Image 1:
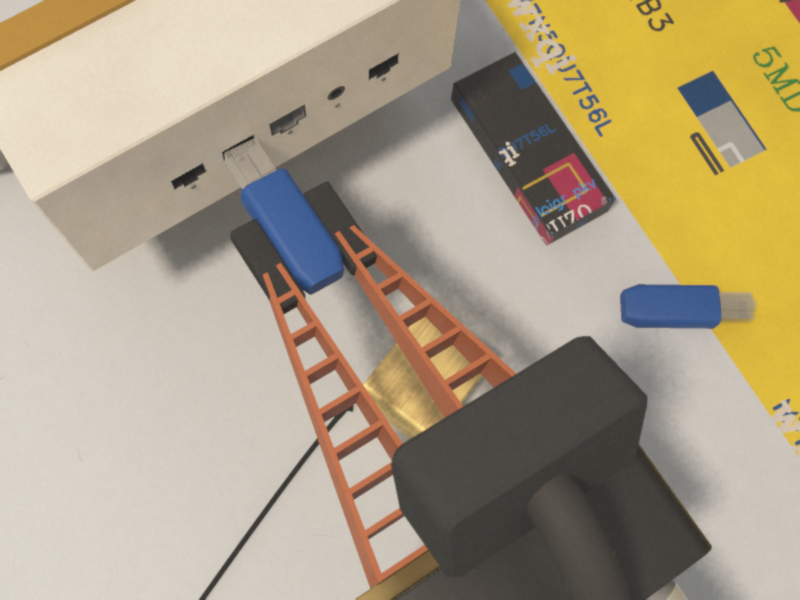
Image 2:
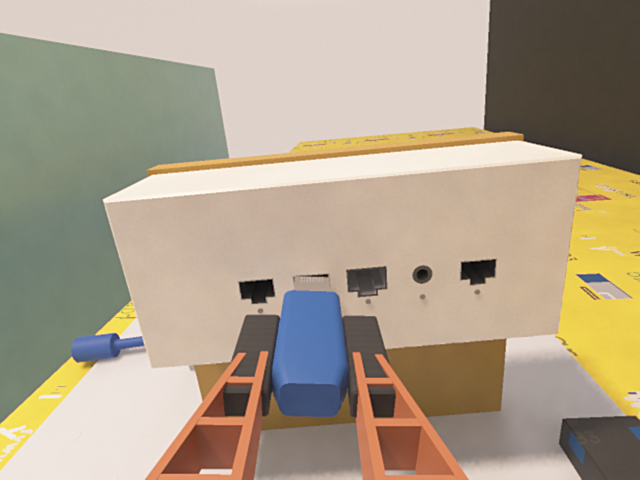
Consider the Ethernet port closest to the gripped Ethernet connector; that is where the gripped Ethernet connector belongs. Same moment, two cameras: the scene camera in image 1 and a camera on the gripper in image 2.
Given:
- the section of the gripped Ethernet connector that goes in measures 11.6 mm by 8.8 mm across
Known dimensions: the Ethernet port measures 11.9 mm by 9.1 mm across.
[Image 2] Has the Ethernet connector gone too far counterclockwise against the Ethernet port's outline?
No
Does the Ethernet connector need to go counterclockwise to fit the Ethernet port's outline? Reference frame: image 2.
Yes
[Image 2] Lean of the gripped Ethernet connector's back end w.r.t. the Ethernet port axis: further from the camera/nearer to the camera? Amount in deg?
0°
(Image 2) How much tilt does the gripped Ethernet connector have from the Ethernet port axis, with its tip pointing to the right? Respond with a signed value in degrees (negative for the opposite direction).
0
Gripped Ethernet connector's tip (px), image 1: [239, 149]
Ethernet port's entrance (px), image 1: [238, 147]
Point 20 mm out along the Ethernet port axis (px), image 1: [269, 195]
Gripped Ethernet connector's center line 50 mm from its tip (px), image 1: [318, 270]
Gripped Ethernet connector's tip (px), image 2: [311, 285]
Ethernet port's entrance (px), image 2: [311, 284]
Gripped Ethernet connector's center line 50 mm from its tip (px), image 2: [310, 384]
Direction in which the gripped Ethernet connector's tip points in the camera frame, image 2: [-0.01, -0.34, 0.94]
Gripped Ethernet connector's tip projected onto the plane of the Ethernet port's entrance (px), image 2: [311, 284]
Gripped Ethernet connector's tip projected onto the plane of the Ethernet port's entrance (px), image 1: [238, 148]
